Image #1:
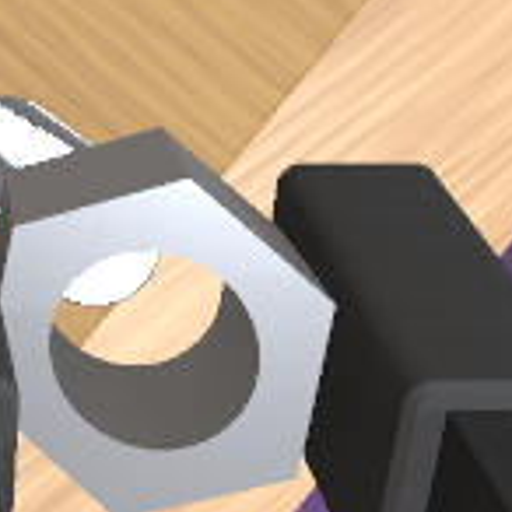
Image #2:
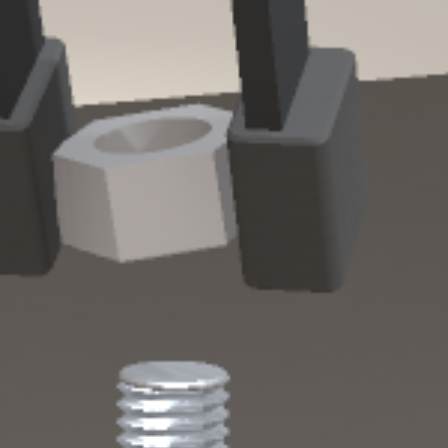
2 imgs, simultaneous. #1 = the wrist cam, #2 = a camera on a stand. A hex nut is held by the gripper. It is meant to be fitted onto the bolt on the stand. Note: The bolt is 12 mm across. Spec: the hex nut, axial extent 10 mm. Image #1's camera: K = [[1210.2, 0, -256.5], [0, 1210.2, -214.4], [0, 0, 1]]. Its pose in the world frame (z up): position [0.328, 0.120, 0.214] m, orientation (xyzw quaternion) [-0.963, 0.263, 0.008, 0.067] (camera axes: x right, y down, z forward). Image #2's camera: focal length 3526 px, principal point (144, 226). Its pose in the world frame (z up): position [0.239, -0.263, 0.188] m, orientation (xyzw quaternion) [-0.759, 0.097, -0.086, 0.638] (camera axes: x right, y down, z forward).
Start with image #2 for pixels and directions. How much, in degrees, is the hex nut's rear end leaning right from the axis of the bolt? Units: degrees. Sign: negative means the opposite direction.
-9

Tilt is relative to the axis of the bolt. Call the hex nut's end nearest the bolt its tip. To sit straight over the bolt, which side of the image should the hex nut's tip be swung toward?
Left

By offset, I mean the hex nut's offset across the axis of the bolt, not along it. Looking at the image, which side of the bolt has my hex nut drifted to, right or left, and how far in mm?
Left, 0.8 mm

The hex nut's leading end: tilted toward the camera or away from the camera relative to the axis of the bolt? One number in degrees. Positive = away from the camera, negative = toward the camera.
7

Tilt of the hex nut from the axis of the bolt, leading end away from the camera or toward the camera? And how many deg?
away, 7°

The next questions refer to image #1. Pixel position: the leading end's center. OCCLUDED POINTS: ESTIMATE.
(128, 277)

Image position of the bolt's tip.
(92, 234)

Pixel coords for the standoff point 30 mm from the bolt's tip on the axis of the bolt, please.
(214, 361)

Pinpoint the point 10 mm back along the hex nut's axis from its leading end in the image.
(152, 349)

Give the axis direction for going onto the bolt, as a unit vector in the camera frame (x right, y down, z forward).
[0.05, 0.12, 0.99]

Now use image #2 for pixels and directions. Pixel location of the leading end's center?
(166, 228)

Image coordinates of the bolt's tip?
(173, 371)

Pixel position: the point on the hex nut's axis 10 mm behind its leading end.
(152, 137)

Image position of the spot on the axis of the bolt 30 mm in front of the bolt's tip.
(175, 89)

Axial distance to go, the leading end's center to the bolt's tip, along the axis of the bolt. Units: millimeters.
15.2 mm

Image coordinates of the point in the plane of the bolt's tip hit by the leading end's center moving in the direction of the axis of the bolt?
(165, 369)

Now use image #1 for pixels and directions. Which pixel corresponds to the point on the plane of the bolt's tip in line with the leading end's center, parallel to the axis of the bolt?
(79, 226)
